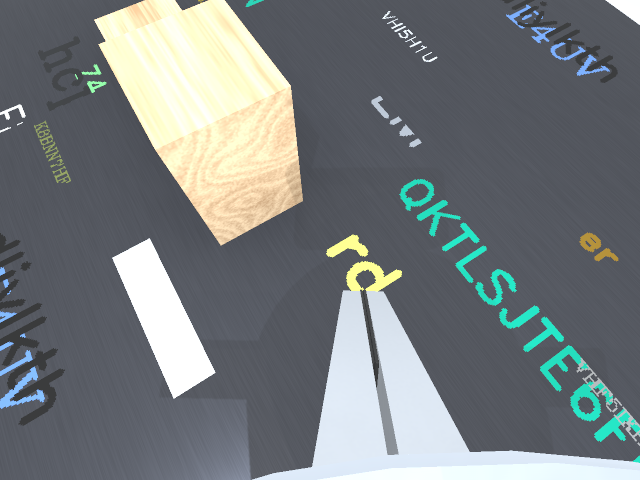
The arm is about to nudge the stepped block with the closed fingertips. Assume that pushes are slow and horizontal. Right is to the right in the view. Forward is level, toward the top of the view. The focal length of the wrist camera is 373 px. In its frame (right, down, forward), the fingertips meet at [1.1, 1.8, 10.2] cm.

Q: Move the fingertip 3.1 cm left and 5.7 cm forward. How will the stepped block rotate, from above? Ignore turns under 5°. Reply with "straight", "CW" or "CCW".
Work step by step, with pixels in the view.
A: The push goes from [361, 305] to [261, 136].
In the view, it goes mostly up.
The center of mass is at [201, 112].
The push's line passes right of the center of mass.
Pushing up, right of the center of mass, turns it counterclockwise.
Answer: CCW

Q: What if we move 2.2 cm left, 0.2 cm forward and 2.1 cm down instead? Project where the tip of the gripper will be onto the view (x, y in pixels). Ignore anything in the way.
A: [287, 313]

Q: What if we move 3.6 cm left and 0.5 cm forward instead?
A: [232, 286]

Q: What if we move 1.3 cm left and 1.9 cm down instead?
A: [315, 318]
